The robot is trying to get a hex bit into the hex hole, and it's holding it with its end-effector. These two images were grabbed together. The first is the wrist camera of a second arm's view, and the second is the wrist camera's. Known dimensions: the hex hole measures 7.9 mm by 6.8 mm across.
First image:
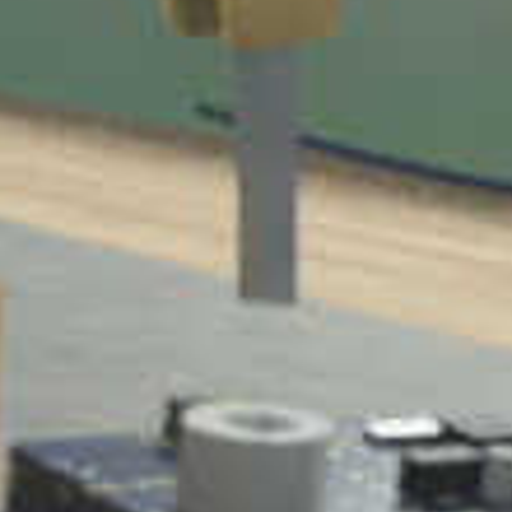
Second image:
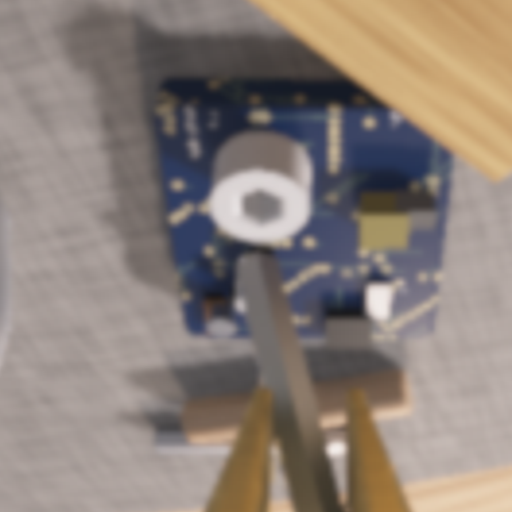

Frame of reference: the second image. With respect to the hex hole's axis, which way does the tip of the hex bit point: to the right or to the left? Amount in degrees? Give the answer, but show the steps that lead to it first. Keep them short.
Tip at (257, 266)
30 mm back along its center line: (296, 427)
If it were straight, that would be at (248, 429)
The difference has a component of 48.4 px to the right
At about 7.46 px/mm, that's 48.4 / 7.46 = 6.5 mm
Its rear end leans asin(6.5 / 30) = 13° that way, so its tip points to the left
Answer: left, 13°

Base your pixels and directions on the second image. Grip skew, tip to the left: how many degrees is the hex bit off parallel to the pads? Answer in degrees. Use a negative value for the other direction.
+13
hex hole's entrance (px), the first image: (258, 421)
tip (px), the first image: (268, 304)
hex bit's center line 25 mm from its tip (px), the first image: (265, 70)
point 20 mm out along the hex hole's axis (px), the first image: (275, 240)
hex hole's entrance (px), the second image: (259, 207)
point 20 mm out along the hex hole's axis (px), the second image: (254, 301)
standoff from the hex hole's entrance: 12.9 mm
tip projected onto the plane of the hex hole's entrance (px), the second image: (260, 207)
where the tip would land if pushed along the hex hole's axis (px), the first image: (258, 421)

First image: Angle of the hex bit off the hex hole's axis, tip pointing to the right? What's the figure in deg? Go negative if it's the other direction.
+6
